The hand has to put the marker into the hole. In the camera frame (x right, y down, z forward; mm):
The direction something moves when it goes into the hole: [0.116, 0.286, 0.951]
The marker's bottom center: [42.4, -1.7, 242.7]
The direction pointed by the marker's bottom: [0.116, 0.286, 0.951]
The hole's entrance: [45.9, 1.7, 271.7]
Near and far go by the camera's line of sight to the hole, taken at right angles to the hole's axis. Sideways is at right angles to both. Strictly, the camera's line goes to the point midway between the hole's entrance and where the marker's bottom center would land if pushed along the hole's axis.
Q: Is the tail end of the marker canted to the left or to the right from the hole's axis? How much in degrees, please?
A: 0°

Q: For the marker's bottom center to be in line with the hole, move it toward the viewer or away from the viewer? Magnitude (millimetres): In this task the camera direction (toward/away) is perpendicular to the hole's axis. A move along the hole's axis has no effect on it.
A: Away, 5.0 mm

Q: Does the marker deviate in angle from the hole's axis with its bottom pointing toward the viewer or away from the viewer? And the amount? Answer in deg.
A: 0°

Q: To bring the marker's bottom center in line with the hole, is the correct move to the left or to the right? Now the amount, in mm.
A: Left, 1.0 mm
